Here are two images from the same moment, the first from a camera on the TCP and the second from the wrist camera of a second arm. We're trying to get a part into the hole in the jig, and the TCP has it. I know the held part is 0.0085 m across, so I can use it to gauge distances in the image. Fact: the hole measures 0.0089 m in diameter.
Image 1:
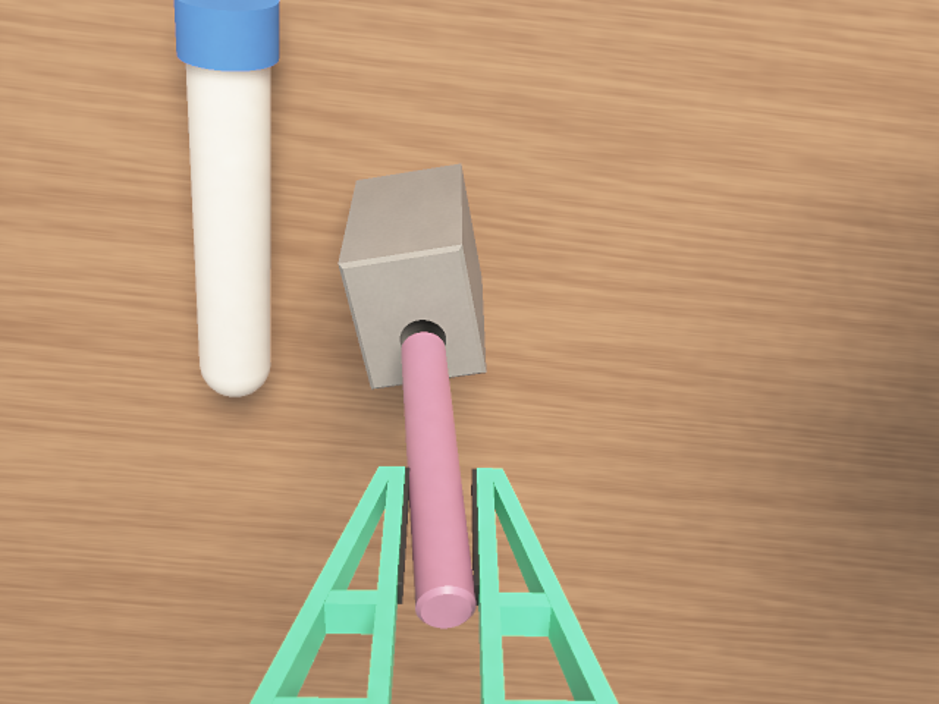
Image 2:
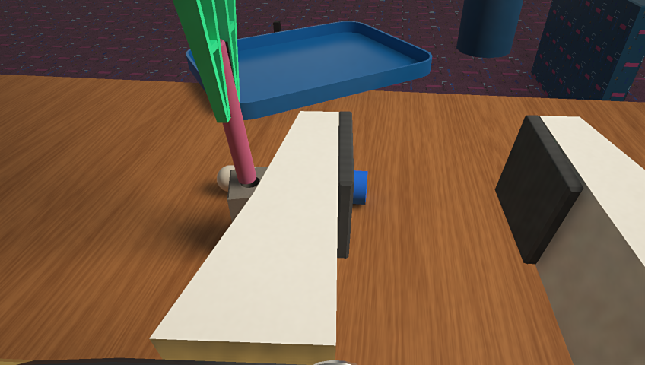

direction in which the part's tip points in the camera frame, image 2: [0.07, 0.75, 0.65]
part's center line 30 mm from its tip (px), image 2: (233, 124)
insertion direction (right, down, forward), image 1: [-0.01, -0.53, 0.85]

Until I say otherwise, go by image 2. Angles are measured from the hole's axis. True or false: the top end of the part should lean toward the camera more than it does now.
False

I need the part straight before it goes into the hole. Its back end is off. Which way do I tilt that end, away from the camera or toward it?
Away from the camera.

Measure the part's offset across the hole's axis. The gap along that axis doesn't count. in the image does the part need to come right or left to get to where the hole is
right

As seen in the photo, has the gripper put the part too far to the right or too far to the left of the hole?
It has put it too far to the left.
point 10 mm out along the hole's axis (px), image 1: (421, 368)
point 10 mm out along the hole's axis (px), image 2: (247, 164)
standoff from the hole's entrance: 1.5 mm
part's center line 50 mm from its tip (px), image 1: (439, 536)
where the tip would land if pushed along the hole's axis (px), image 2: (248, 181)
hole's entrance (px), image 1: (423, 339)
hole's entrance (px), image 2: (250, 181)
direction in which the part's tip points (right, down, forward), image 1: [-0.09, -0.57, 0.82]

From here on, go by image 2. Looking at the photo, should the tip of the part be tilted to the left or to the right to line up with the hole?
To the left.

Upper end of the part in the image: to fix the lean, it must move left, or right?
right
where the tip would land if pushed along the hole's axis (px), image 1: (423, 344)

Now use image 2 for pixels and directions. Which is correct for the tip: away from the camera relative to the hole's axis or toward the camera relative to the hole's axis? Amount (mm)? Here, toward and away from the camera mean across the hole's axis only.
away, 0.3 mm
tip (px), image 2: (247, 179)
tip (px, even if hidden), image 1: (423, 348)

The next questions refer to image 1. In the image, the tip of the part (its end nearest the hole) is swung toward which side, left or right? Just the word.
left

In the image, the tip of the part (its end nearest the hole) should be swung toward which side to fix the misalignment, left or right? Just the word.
right
